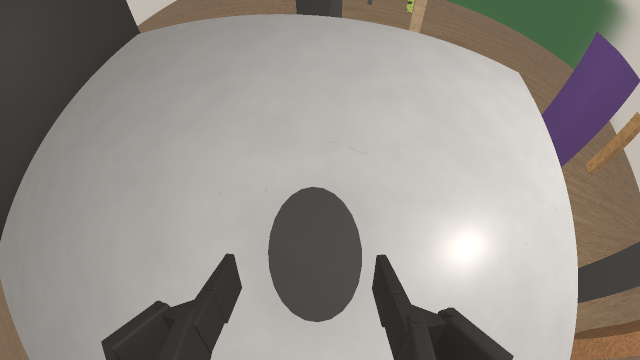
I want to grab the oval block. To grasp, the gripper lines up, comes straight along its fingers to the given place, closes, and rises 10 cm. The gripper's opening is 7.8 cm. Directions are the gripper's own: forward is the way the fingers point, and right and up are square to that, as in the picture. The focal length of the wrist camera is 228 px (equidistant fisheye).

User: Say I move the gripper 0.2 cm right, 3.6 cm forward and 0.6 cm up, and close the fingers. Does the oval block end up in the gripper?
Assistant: Yes

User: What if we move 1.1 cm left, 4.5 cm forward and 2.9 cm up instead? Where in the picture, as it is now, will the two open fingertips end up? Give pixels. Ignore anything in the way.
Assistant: (237, 199) and (348, 198)

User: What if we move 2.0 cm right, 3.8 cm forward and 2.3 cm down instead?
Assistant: (284, 266) and (387, 263)

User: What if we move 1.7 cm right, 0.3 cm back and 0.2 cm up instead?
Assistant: (265, 274) and (404, 270)
